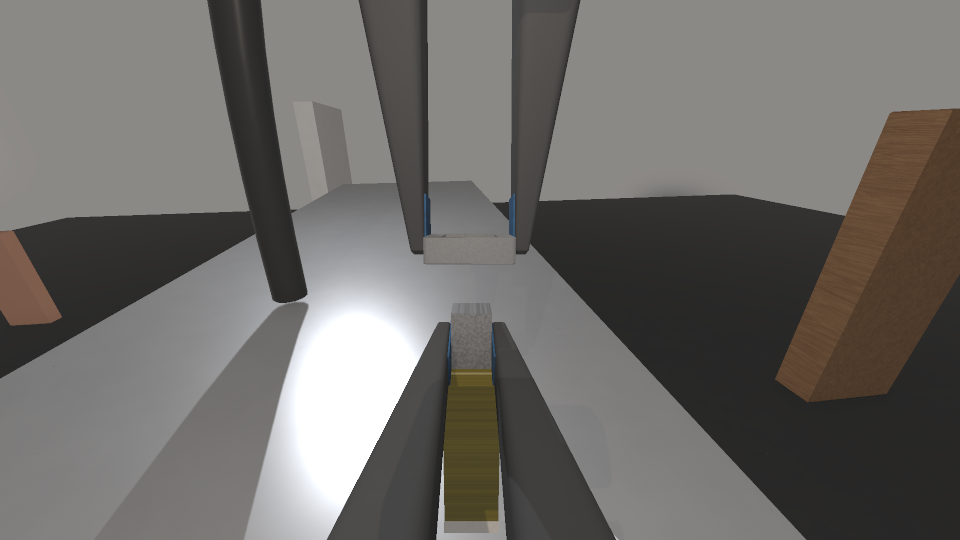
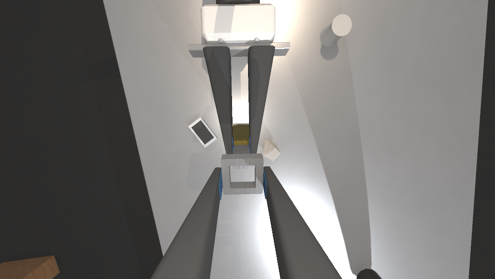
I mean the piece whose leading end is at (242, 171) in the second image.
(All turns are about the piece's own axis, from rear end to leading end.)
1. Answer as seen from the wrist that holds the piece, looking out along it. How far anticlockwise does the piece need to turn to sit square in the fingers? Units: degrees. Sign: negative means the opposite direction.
0
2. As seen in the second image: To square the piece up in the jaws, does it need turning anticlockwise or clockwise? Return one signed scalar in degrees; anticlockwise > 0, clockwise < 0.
0
